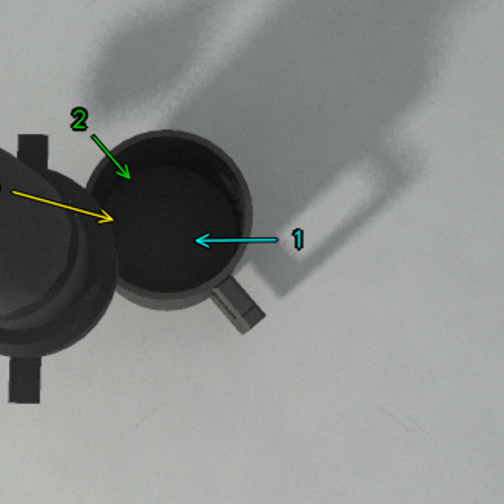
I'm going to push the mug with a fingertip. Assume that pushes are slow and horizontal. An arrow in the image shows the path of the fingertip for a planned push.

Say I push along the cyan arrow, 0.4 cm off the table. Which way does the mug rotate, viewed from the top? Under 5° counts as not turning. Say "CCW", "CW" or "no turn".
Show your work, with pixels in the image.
The push goes from (276, 239) to (196, 240).
In the image, it goes mostly left.
The center of mass is at (173, 235). Projected to the push's height, it's at (173, 242).
The push's line passes through the center of mass.
Pushing left, through the center of mass, slides it with almost no turn.
Answer: no turn
